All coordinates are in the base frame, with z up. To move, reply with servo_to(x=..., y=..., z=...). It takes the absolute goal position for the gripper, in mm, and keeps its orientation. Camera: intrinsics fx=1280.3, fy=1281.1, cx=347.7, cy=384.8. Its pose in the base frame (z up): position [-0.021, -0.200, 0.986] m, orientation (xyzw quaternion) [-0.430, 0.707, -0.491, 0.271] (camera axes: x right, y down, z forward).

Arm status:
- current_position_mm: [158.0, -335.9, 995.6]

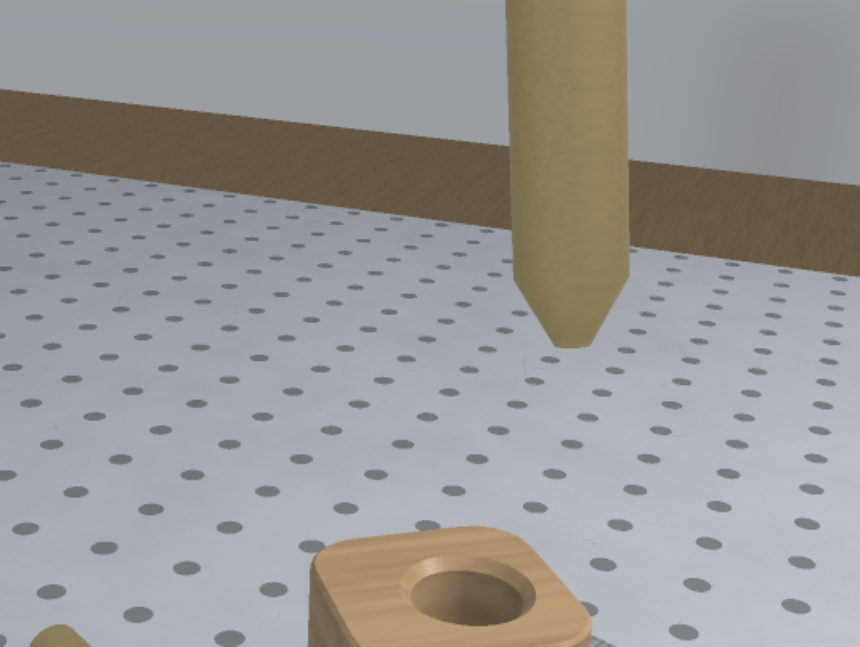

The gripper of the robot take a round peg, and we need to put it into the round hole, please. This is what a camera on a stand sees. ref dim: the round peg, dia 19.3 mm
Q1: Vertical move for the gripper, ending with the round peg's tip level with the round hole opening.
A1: servo_to(x=158.0, y=-335.9, z=954.6)
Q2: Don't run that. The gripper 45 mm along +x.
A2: servo_to(x=203.0, y=-335.9, z=995.6)
